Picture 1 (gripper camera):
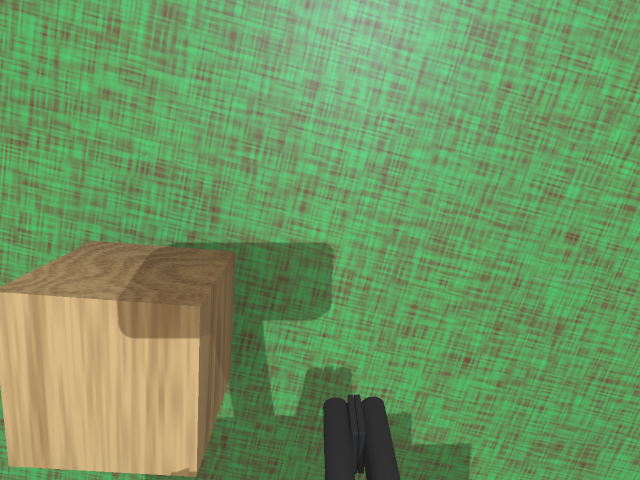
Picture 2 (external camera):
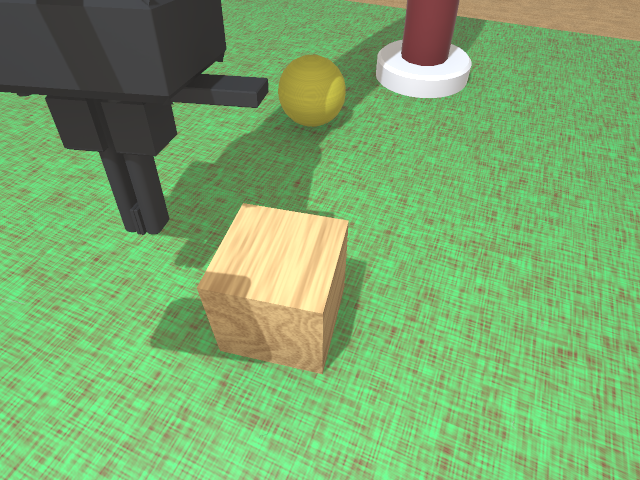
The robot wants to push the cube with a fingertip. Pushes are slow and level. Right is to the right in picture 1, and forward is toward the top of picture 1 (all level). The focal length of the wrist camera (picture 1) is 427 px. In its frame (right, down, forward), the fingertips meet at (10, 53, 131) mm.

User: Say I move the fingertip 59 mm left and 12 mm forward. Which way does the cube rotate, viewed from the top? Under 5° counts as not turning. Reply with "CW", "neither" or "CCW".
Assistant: neither
